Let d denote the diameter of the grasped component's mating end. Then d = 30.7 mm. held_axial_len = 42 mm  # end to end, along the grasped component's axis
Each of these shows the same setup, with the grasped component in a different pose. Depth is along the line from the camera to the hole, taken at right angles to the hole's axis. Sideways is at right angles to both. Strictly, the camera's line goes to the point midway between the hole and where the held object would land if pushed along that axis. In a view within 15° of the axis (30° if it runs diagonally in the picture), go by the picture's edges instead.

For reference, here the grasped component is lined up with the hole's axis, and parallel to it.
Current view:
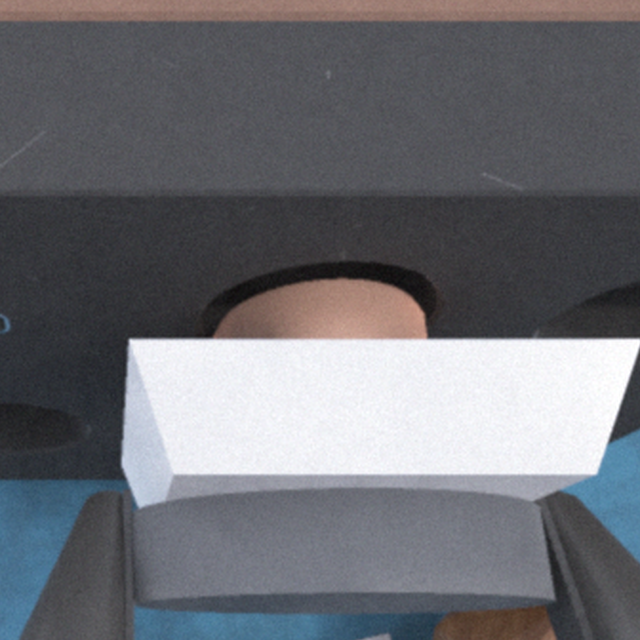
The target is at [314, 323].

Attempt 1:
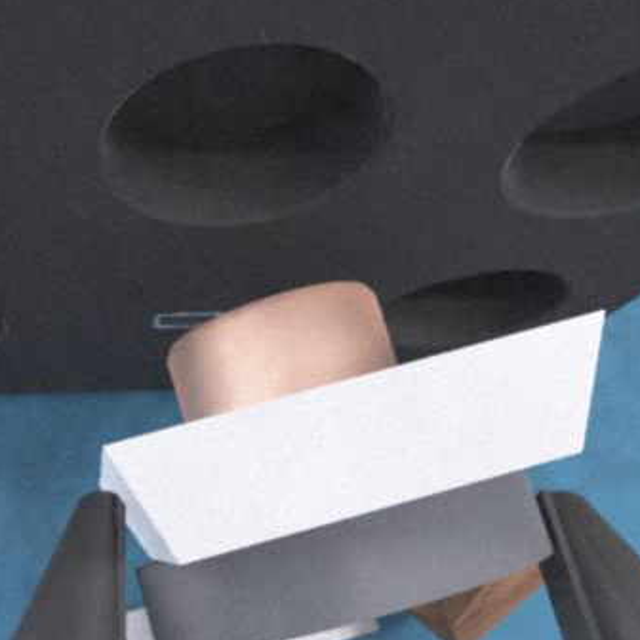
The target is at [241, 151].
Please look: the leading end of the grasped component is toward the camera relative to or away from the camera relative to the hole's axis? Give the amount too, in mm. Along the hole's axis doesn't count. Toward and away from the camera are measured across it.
Away, 20.9 mm

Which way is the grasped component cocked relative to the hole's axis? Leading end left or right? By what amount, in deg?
Left, 12°

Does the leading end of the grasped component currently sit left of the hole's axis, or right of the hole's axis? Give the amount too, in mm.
Right, 1.2 mm

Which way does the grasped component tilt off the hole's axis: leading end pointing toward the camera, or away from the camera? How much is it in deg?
Toward, 9°
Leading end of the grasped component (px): [266, 323]
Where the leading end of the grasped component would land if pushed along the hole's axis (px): [257, 231]

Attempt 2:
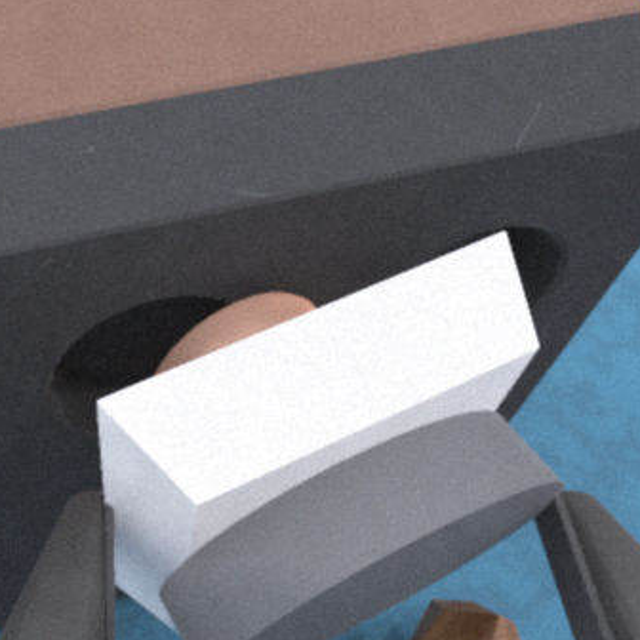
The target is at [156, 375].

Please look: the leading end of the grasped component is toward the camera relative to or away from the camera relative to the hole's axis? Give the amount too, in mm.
Toward, 0.3 mm

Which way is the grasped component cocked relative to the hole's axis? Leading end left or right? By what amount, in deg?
Left, 12°

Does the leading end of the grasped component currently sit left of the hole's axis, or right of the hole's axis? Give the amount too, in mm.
Right, 11.6 mm
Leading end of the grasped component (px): [230, 363]
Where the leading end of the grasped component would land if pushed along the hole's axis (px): [223, 348]

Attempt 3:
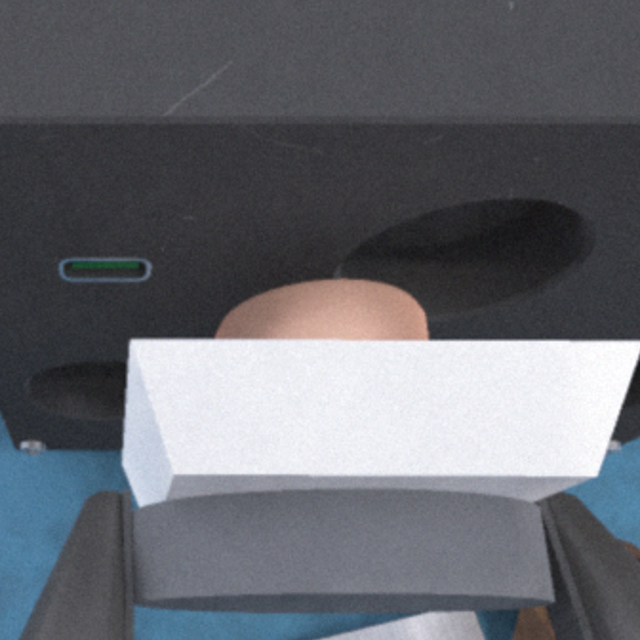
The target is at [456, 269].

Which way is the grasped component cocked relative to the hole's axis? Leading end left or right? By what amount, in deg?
0°

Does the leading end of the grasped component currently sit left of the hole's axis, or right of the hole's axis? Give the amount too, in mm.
Left, 20.7 mm

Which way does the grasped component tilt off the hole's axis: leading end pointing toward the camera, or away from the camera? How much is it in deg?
0°
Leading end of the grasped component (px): [316, 326]
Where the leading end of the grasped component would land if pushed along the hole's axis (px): [311, 277]

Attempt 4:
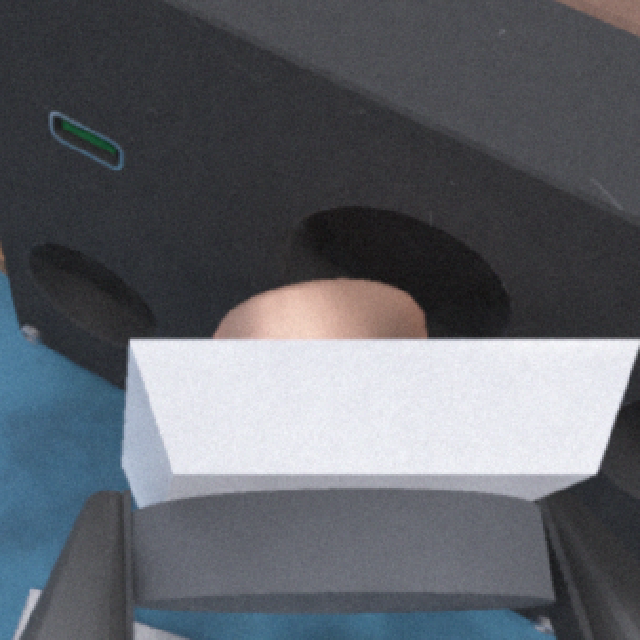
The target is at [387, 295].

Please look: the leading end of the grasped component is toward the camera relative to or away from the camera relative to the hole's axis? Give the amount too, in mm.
Away, 2.0 mm

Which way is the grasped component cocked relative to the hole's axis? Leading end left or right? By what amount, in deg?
Left, 31°

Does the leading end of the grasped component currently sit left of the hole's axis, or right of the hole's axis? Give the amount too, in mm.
Left, 7.1 mm

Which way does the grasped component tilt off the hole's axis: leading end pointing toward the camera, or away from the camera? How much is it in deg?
Toward, 2°
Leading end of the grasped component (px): [314, 326]
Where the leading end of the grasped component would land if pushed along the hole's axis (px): [341, 281]

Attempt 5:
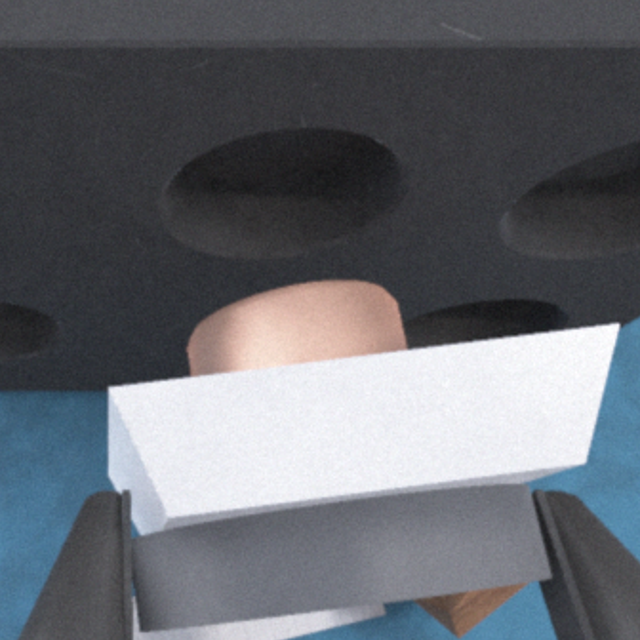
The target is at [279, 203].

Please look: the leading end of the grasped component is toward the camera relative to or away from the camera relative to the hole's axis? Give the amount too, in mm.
Away, 3.4 mm

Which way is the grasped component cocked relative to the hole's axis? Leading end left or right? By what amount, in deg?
Left, 7°

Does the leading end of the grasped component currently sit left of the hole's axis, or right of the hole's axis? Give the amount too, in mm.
Right, 0.2 mm

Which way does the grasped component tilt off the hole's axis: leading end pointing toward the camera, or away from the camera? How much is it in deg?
Toward, 2°
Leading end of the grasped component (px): [288, 323]
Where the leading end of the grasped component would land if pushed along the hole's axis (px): [281, 214]
